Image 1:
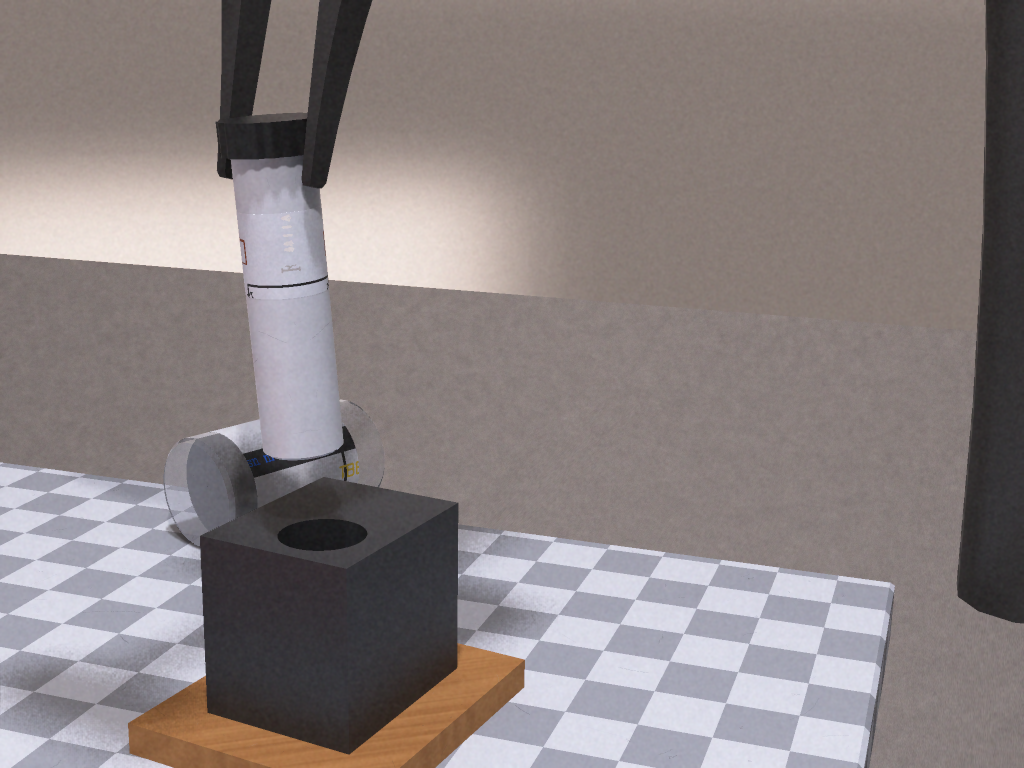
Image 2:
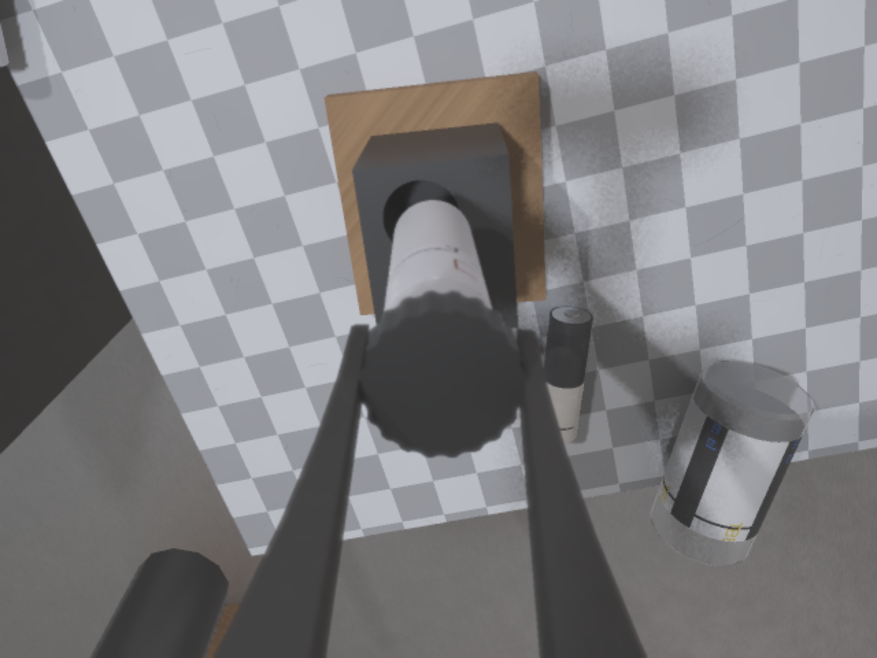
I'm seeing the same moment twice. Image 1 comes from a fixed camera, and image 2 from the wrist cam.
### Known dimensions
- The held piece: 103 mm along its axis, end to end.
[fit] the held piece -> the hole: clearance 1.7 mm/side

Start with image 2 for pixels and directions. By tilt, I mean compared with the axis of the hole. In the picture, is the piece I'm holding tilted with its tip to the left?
Yes
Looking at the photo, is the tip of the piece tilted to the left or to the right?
To the left.
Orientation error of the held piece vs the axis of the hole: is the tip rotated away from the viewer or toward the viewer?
away
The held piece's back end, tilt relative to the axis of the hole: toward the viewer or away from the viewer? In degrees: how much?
toward, 4°
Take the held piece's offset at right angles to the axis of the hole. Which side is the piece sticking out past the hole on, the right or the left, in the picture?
right
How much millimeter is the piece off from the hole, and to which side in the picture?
5 mm to the right
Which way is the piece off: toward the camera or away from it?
Toward the camera, 3 mm.
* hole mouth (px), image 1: (322, 534)
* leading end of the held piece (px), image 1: (303, 448)
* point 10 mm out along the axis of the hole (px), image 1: (322, 504)
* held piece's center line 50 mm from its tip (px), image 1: (287, 293)
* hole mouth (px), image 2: (421, 218)
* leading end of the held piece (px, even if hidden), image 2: (432, 237)
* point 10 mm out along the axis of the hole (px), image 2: (420, 227)
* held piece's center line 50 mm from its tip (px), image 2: (436, 290)
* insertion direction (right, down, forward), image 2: [0.04, -0.44, 0.90]
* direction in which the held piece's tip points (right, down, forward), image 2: [0.00, -0.39, 0.92]
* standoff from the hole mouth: 29 mm
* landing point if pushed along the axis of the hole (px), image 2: (434, 211)
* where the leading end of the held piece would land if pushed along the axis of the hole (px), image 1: (305, 533)
